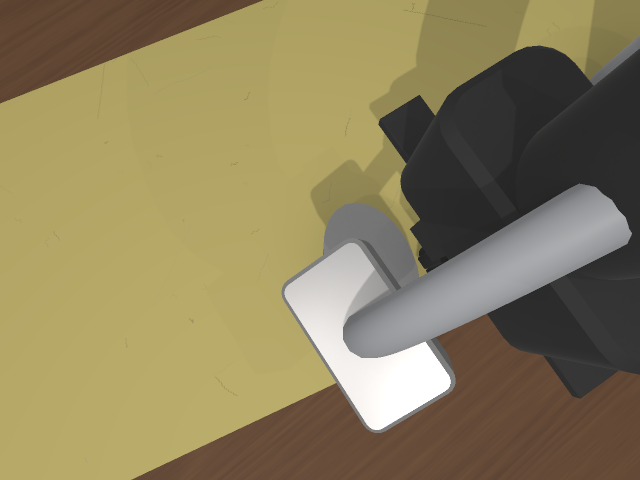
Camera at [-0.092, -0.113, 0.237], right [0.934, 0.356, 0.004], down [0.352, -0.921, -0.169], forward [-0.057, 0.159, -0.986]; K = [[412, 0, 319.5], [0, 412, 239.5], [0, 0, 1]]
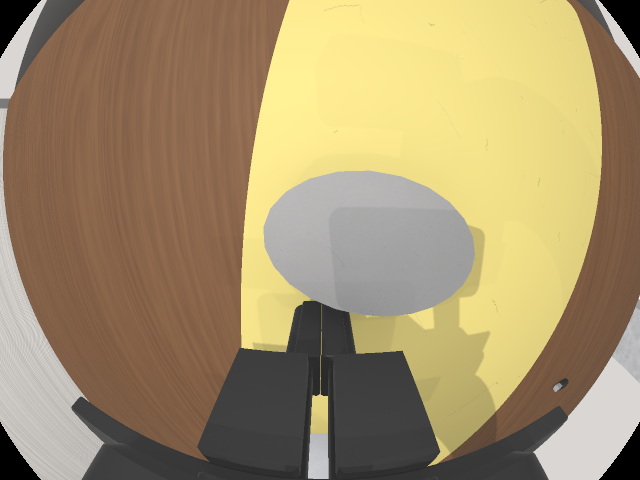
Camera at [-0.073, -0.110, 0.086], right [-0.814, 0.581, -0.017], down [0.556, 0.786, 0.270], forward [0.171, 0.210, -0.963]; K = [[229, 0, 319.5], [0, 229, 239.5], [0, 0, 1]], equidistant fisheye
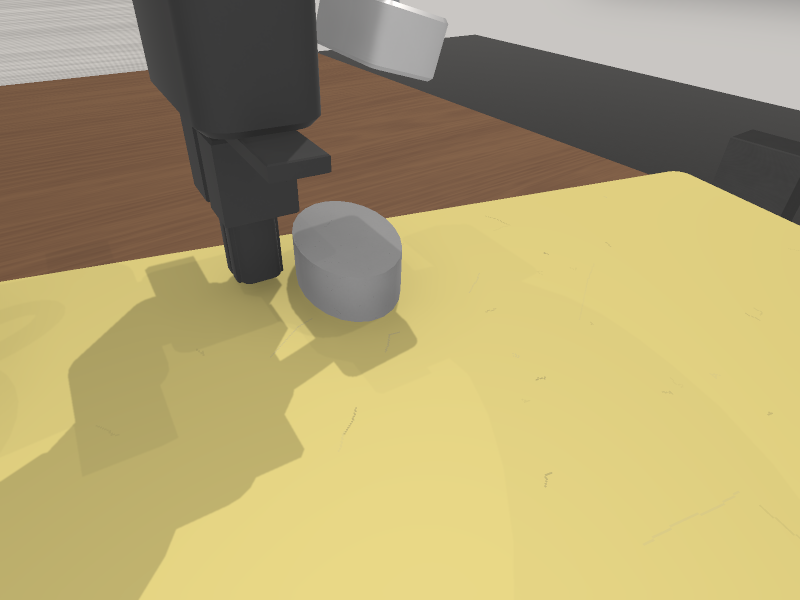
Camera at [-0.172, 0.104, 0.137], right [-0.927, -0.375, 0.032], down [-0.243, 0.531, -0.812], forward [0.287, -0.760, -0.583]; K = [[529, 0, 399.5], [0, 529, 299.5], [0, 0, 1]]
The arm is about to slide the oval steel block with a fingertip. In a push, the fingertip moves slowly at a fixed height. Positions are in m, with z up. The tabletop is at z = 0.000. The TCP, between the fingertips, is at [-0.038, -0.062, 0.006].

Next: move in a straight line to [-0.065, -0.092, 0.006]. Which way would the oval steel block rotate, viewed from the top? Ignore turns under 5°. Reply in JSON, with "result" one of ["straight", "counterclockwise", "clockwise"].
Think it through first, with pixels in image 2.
The push goes from [321, 321] to [334, 230].
In image 2, it goes mostly up.
The center of mass is at [374, 241]. Projected to the push's height, it's at [371, 237].
The push's line passes left of the center of mass.
Pushing up, left of the center of mass, turns it clockwise.
Answer: {"result": "clockwise"}
